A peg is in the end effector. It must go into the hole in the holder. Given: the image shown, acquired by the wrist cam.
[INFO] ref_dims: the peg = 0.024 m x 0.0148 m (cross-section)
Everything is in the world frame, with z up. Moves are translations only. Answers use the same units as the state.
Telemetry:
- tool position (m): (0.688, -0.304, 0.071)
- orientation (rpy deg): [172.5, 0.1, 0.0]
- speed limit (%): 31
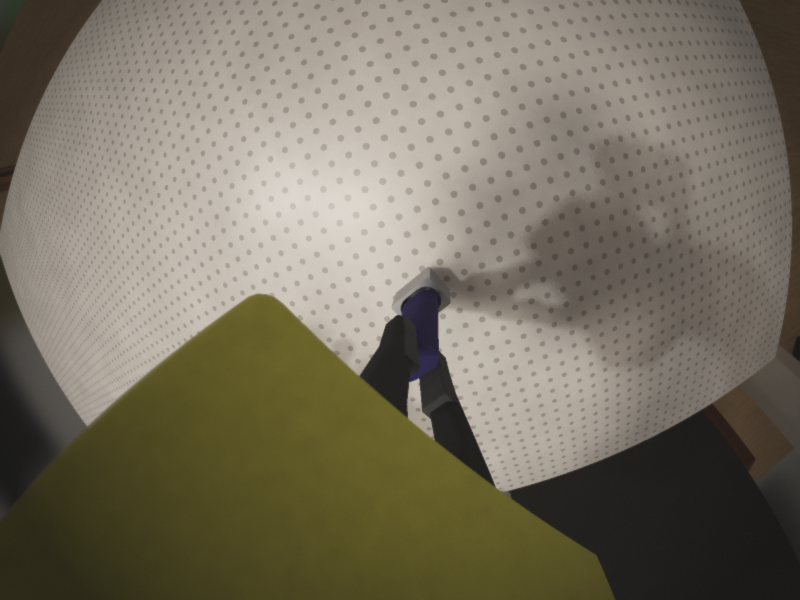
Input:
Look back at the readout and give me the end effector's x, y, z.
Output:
(0.688, -0.304, 0.071)
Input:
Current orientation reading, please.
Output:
[172.5, 0.1, 0.0]
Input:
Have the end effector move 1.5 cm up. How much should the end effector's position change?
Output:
(0.000, 0.000, 0.015)
